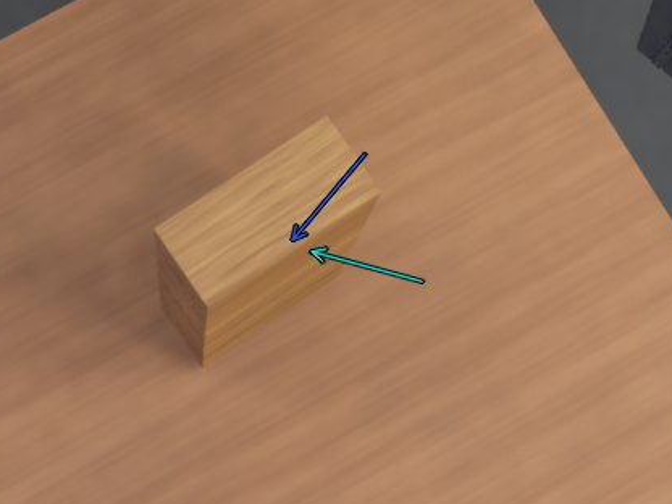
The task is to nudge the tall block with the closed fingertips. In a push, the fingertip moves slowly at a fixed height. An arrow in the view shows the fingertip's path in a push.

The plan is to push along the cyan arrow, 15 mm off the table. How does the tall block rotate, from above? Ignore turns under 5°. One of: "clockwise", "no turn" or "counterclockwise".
counterclockwise
